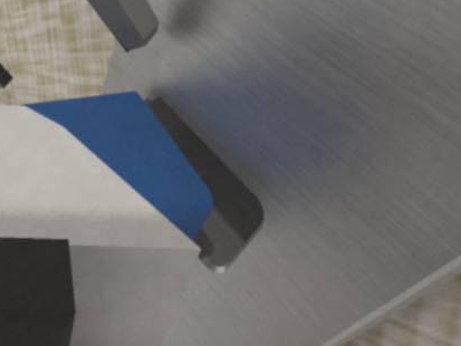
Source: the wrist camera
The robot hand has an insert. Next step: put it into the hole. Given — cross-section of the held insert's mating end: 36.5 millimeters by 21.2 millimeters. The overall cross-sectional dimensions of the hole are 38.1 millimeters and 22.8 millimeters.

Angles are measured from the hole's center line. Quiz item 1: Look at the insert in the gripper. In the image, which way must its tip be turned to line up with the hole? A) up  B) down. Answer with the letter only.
A

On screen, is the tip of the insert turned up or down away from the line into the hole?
down

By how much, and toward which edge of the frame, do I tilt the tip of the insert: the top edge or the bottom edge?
7° toward the top edge

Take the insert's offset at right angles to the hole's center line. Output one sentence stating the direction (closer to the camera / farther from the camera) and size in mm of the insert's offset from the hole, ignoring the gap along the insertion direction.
The insert is 1.6 mm farther from the camera.

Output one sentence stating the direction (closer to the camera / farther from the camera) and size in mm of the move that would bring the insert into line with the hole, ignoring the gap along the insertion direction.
Move it 1.6 mm closer to the camera.

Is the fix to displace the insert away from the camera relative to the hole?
No

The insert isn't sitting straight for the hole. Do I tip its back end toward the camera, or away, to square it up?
Toward

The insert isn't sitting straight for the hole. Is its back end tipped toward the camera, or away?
Away

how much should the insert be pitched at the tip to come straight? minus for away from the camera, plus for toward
-3°

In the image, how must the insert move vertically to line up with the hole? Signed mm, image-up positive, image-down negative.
-4.2 mm

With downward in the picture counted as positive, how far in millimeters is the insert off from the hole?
-4.2 mm

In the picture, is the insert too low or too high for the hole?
It's too high in the picture.

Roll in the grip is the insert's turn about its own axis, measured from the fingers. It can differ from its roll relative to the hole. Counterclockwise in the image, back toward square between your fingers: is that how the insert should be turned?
Yes

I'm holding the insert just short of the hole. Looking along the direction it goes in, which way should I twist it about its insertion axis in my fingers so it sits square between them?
Counterclockwise

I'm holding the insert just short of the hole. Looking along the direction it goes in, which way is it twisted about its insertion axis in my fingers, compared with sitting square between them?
Clockwise
